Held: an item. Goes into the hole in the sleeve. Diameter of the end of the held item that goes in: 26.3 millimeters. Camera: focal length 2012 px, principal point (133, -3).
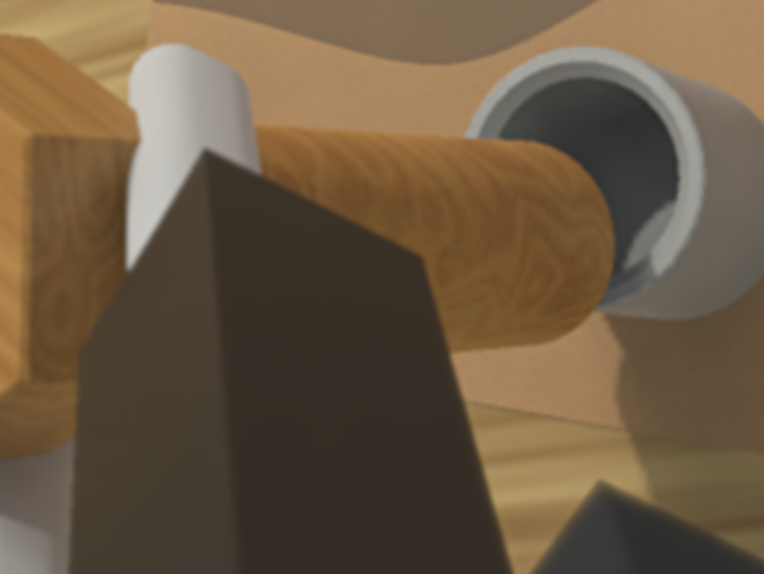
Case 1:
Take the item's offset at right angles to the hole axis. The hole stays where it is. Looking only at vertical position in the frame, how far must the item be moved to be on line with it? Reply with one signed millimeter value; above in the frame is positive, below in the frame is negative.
+9.8 mm
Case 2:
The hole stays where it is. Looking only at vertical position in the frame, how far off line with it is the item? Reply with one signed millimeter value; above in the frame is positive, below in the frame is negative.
-9.8 mm
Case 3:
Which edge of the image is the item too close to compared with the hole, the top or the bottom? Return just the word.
bottom
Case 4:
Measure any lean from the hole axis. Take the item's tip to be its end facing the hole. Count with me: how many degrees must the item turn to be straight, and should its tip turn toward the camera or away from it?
3 degrees, away from the camera.
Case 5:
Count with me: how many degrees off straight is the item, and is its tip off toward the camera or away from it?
3 degrees, toward the camera.
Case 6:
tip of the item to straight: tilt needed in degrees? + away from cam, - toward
+3°
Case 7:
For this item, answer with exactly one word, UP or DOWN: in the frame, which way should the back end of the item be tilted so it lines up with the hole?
UP
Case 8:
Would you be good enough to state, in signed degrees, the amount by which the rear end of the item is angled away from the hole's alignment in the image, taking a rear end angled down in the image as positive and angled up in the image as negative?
+5°
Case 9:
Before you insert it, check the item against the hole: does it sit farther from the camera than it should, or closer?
Farther
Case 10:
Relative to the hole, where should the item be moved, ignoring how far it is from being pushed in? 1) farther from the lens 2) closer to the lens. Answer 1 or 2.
2
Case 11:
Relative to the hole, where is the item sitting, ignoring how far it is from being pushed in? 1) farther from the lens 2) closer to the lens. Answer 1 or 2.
1
